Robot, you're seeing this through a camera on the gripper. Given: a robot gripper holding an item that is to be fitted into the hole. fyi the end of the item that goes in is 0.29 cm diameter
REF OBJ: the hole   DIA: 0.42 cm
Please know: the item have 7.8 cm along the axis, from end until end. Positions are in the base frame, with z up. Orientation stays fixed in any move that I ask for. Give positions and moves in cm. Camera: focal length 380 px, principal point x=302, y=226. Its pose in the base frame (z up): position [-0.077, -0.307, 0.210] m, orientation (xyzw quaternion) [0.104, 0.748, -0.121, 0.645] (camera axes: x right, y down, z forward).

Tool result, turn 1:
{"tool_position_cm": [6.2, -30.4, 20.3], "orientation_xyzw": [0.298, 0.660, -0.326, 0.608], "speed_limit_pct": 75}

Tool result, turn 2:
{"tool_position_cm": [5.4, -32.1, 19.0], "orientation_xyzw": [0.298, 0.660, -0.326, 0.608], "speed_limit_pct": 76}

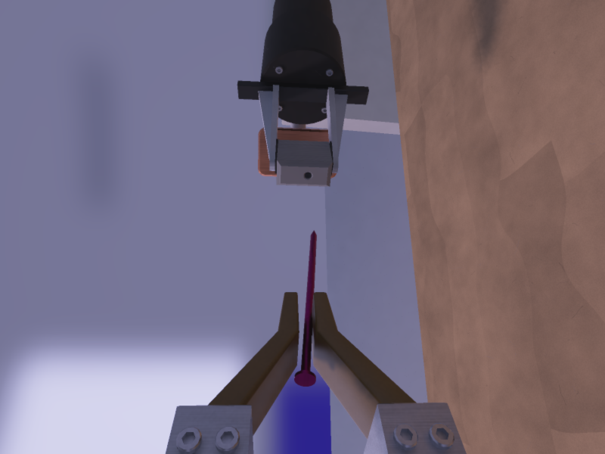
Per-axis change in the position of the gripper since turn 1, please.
[-0.8, -1.7, -1.3]
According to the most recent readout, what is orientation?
[0.298, 0.660, -0.326, 0.608]
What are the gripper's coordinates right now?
[5.4, -32.1, 19.0]
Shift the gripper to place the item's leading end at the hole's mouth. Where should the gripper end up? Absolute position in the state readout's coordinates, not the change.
[8.3, -36.3, 18.8]
